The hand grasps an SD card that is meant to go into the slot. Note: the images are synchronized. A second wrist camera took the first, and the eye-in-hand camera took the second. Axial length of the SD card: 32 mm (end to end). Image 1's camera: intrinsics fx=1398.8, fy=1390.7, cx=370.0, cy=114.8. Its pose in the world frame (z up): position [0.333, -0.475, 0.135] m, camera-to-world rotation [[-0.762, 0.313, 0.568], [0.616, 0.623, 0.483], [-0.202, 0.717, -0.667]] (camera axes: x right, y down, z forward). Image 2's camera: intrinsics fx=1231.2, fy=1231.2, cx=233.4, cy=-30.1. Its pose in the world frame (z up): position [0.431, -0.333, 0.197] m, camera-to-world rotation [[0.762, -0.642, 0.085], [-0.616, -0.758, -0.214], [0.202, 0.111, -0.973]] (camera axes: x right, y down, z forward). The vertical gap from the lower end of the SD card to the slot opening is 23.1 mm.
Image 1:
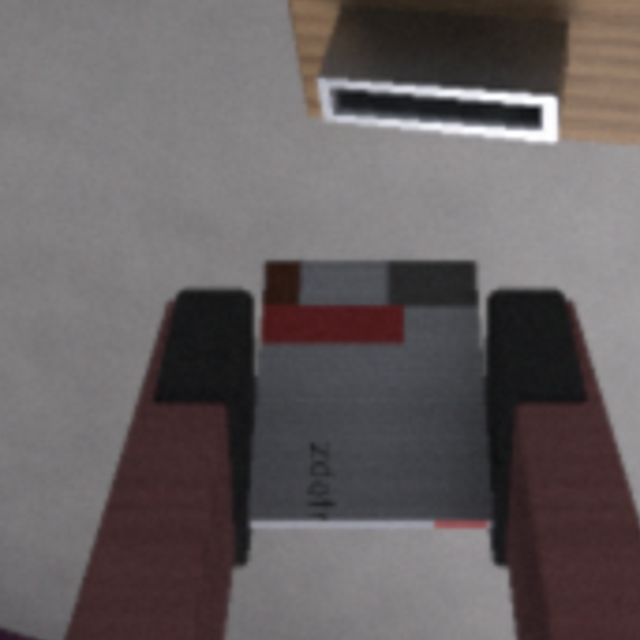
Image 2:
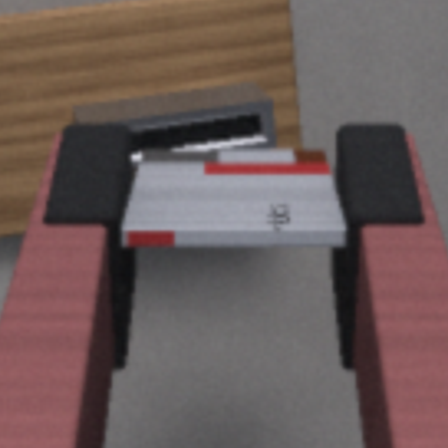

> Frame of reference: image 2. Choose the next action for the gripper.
Tilt the SD card's rear end 12° right, pivoting on its leading end. Twist it 5° counterclockwise, as seen from its rear end. Move the SD card 3.5 mm left and 2.8 mm down in the image. Then guide it straight in.
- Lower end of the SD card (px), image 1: (370, 265)
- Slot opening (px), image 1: (436, 109)
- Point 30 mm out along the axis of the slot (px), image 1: (389, 305)
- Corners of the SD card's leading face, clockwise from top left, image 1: (264, 260), (476, 260), (475, 271), (265, 271)
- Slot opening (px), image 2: (179, 137)
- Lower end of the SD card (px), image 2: (233, 157)
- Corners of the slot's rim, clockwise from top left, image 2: (94, 137), (261, 113), (263, 137), (96, 161)
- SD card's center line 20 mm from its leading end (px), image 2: (233, 203)
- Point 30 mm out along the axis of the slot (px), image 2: (217, 194)
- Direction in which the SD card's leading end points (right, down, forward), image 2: [0.00, -0.12, 0.99]
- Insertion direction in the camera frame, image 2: [-0.20, -0.11, 0.97]
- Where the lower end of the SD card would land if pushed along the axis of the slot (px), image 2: (202, 117)
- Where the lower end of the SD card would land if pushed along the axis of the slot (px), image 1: (407, 120)
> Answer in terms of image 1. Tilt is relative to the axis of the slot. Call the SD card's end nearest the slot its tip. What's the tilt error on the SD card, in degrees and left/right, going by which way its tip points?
12° left
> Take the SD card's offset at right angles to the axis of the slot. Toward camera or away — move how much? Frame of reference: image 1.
3.3 mm toward the camera.
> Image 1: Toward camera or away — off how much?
3.3 mm away from the camera.
